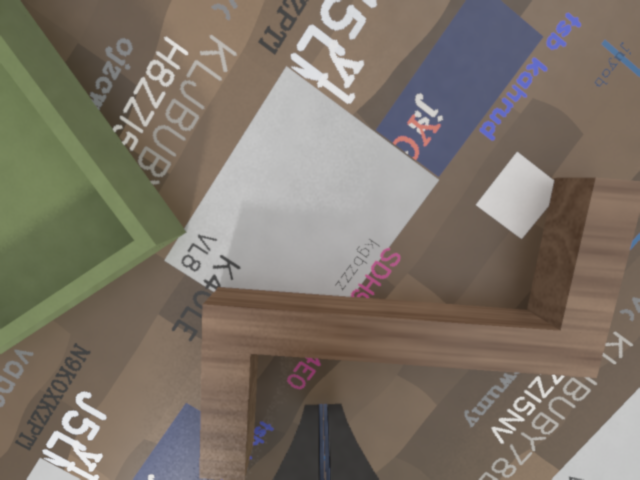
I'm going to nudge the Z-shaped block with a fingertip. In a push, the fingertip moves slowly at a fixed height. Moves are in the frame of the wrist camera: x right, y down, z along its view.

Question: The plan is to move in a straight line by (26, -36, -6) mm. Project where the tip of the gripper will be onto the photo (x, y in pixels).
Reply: (403, 314)

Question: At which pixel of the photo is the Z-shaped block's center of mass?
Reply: (398, 330)

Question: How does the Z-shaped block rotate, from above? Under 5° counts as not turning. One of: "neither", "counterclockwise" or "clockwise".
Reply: neither

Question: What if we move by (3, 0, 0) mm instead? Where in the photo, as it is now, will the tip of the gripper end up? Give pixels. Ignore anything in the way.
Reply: (333, 414)
